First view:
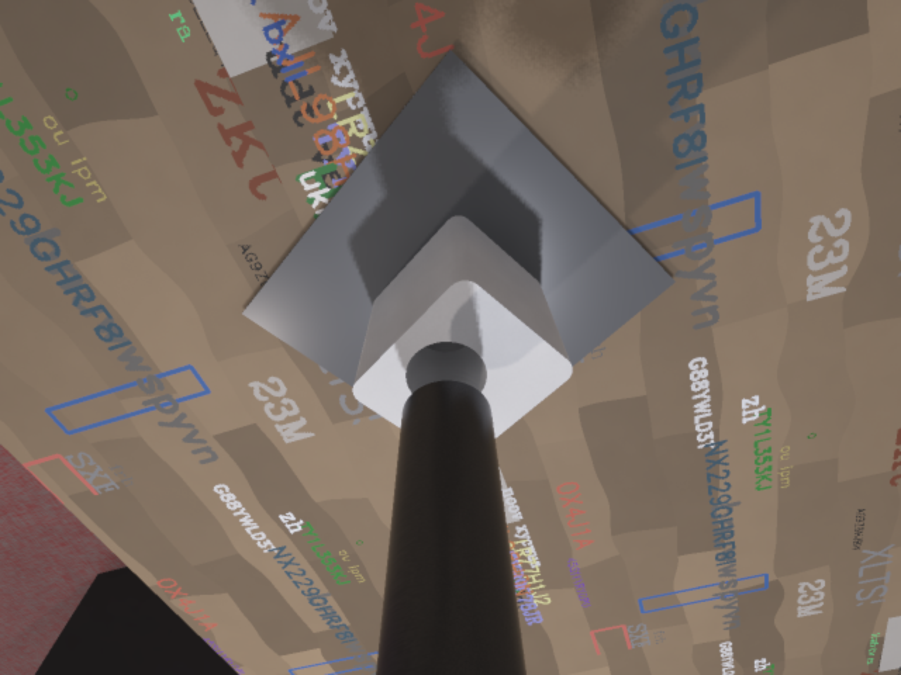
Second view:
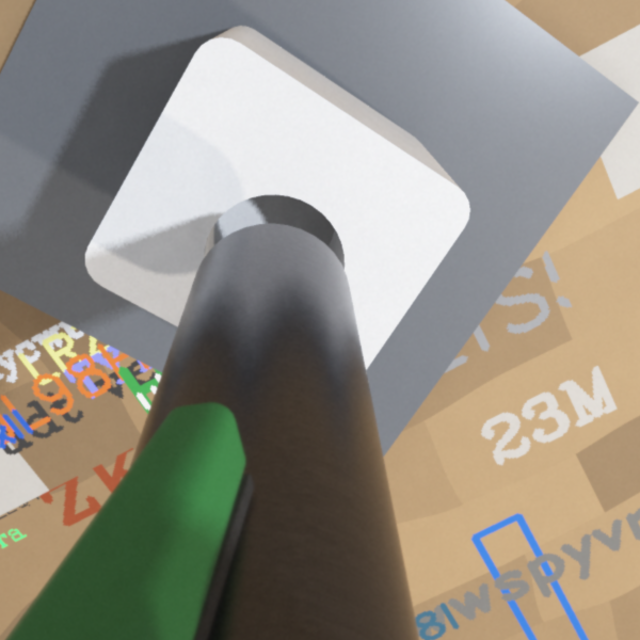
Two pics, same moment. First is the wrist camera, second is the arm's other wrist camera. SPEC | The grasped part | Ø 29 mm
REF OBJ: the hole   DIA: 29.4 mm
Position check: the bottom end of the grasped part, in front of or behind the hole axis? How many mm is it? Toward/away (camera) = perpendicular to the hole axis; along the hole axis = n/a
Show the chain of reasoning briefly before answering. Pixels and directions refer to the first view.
The first view: tip at (446, 413), hole at (446, 376)
The second view: tip at (272, 296), hole at (274, 263)
Let g be the gap along the axis, d the offset away from the first view's camera, and s the offset to the right in the first view
s ≈ -0.1 mm
In the first view it looks 11.9 mm out along the axis: 0.57 g + 0.82 d = 11.9
In the second view it looks 0.0 mm across the axis (right is positive): 0.96 d - 0.27 s = 0.0
Solving: g = 20.9 mm, d = 0.0 mm
=> 0.0 mm
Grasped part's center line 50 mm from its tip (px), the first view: (448, 544)
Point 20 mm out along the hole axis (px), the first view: (447, 411)
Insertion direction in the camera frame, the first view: [-0.02, -0.51, 0.86]
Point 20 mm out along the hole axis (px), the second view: (272, 294)
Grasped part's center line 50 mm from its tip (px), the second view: (264, 419)
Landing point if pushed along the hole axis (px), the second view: (274, 264)
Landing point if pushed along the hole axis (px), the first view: (446, 376)
